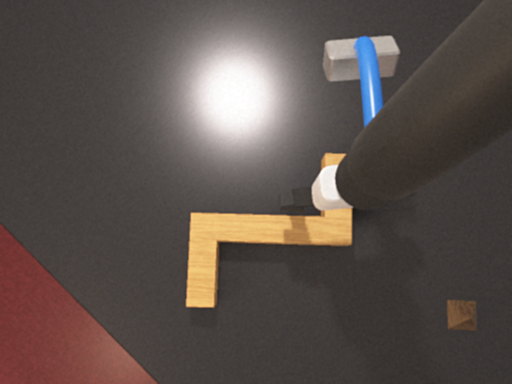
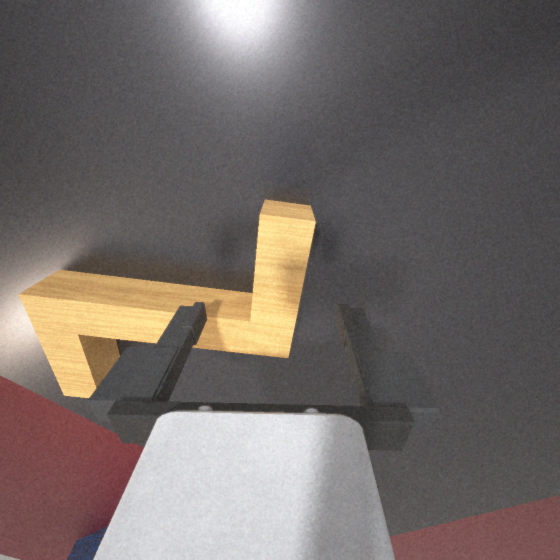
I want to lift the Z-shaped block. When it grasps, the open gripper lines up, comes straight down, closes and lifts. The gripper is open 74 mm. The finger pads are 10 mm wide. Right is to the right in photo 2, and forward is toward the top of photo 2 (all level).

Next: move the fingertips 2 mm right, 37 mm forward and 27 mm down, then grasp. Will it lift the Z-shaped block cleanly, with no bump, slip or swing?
Yes.
